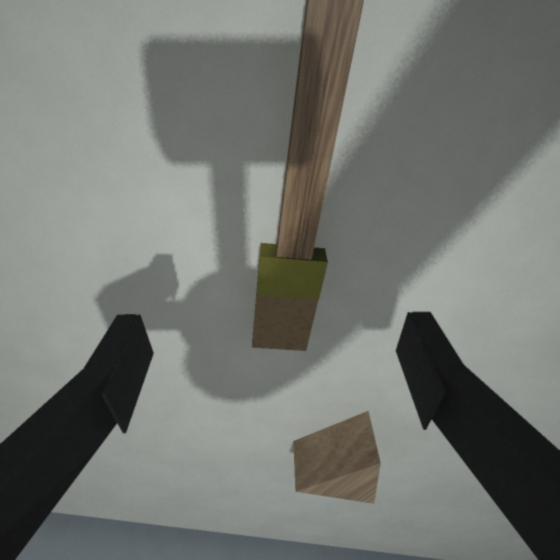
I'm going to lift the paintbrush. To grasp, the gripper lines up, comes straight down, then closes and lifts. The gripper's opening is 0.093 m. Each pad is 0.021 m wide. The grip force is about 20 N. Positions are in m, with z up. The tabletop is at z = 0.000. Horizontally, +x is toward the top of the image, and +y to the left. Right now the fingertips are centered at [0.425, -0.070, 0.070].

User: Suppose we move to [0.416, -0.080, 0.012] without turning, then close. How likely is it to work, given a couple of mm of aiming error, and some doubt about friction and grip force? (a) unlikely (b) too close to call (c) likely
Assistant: b

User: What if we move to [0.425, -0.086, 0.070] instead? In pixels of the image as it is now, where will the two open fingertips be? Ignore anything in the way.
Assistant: [192, 334] and [444, 331]

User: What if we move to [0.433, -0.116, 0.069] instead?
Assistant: [274, 315] and [534, 313]

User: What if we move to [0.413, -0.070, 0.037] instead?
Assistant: [174, 300] and [375, 298]

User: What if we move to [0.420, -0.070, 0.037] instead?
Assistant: [171, 287] and [377, 285]

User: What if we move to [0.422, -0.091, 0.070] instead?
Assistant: [206, 341] and [454, 338]

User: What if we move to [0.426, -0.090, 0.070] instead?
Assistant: [202, 333] and [455, 330]

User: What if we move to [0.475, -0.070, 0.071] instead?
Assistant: [103, 214] and [441, 211]

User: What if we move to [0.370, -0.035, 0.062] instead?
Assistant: [106, 402] and [299, 400]
